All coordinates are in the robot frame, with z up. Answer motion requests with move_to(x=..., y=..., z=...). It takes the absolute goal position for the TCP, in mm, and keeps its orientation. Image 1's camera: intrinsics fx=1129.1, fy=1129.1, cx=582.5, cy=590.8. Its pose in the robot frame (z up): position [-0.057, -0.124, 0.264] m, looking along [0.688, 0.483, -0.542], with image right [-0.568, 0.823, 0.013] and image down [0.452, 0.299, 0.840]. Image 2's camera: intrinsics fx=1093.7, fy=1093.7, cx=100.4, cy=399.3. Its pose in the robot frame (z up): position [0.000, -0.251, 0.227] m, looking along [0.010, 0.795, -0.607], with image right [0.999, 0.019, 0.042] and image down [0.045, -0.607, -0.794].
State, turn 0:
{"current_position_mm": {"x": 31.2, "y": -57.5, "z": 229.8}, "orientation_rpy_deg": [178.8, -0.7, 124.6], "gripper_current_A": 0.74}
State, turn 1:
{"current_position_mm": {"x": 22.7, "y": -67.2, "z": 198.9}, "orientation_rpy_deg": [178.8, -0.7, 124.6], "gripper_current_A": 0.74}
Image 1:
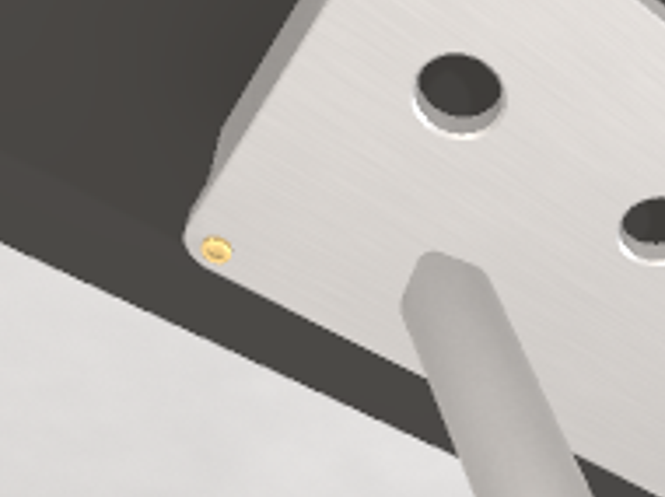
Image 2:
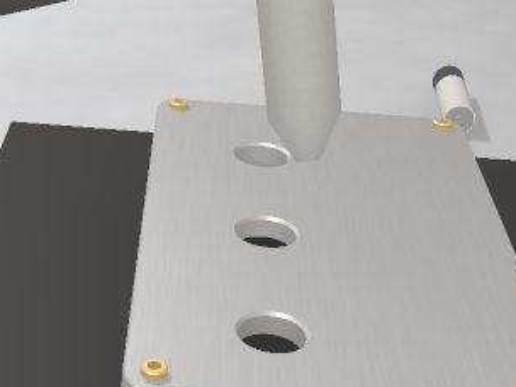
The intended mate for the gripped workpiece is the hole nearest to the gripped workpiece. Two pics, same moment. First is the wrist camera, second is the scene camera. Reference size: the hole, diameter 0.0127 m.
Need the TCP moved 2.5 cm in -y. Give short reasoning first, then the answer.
Now at {"x": 22.7, "y": -67.2, "z": 198.9}
Move by {"x": 0.0, "y": -25.0, "z": 0.0}
x: 22.7 + 0.0 = 22.7
y: -67.2 - 25.0 = -92.2
z: 198.9 + 0.0 = 198.9
So: move_to(x=22.7, y=-92.2, z=198.9)

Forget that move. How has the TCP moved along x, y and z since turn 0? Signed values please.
{"x": -8.5, "y": -9.7, "z": -30.9}
